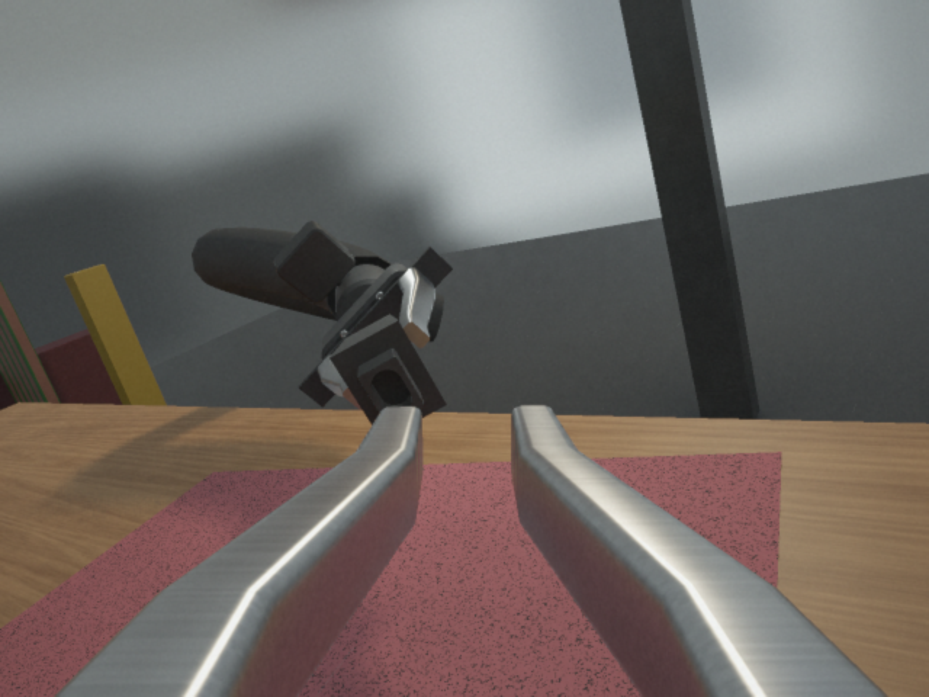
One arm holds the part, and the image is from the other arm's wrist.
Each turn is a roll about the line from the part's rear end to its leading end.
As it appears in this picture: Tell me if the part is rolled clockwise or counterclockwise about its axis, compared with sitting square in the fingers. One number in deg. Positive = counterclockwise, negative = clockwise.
-18

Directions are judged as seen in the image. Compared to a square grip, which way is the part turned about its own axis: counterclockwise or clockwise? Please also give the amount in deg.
18 deg clockwise

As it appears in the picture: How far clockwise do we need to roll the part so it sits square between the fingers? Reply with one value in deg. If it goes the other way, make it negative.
-18
